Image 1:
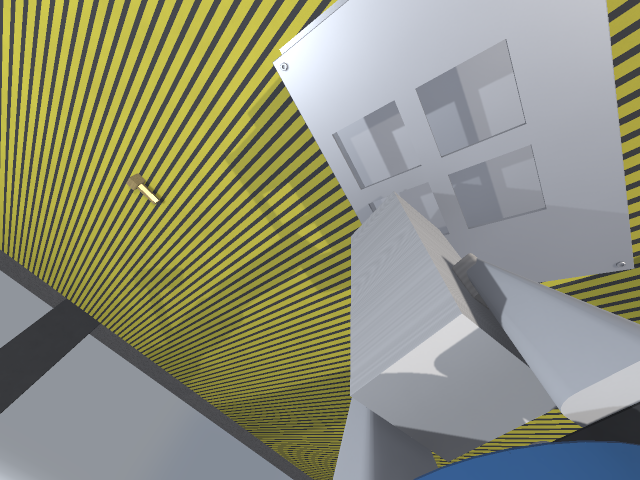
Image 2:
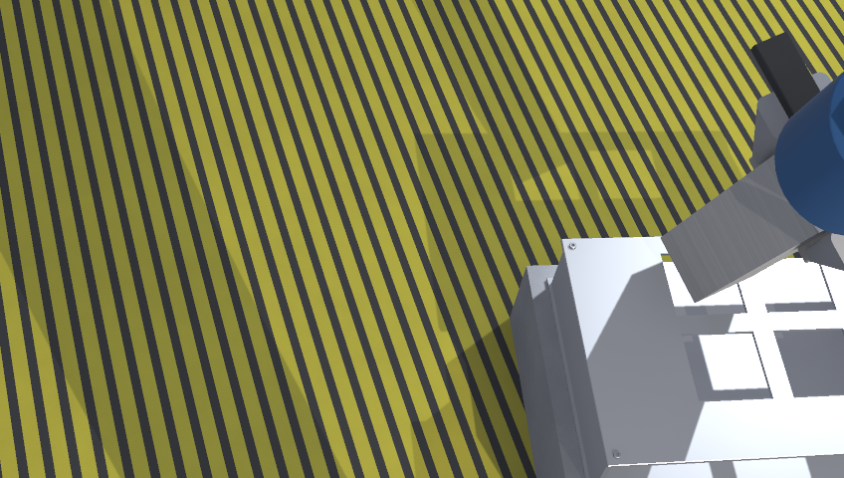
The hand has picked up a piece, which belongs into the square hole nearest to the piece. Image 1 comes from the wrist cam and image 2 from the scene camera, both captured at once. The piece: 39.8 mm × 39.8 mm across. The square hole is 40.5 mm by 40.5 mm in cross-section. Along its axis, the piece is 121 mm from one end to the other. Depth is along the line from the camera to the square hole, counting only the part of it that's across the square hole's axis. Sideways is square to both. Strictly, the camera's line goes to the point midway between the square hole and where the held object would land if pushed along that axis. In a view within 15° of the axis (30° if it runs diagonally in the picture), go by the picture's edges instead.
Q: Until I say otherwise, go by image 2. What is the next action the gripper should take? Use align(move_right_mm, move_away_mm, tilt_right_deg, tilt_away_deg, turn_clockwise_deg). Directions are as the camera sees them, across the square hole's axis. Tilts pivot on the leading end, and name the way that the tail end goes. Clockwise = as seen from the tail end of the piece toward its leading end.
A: align(5.3, -6.7, -15, 10, 23)

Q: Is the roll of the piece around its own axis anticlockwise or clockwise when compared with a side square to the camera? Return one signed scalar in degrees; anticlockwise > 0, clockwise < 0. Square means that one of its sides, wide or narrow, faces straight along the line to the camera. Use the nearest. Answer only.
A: -7
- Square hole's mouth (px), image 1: (408, 218)
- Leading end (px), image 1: (394, 232)
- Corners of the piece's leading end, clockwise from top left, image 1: (393, 190), (439, 229), (394, 270), (351, 235)
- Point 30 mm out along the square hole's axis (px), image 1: (404, 244)
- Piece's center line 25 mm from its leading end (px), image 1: (400, 248)
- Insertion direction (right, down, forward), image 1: [0.32, -0.58, 0.75]
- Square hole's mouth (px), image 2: (703, 282)
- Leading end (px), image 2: (706, 257)
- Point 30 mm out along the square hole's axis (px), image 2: (720, 252)
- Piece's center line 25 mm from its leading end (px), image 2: (728, 243)
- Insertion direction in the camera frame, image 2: [-0.11, 0.57, 0.82]
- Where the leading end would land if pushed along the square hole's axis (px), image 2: (699, 269)
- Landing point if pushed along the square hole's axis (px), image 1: (396, 222)

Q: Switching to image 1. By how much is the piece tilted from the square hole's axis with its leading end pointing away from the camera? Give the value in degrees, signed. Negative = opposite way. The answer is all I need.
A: 14

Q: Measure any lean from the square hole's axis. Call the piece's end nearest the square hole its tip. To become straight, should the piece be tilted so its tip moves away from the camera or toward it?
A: It should be tilted so its tip moves toward the camera.
